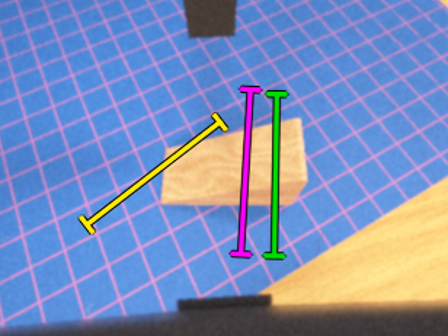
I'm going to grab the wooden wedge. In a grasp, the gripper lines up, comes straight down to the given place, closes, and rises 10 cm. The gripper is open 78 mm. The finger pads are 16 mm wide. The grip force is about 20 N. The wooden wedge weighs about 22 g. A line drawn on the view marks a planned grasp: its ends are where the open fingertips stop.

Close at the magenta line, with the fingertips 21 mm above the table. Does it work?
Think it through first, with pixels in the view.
Open fingertips: (240, 254) and (250, 89)
Way in: clear.
The fingers overlap it by 11 mm from their tips.
Width at the pads: 28 mm
Once gripped, the pads press on it head-on.
Weight: about 22 g
Center of mass: (245, 168), 0 mm horizontally from the middle of where it's gripped
The pads can hold that.
Answer: Yes
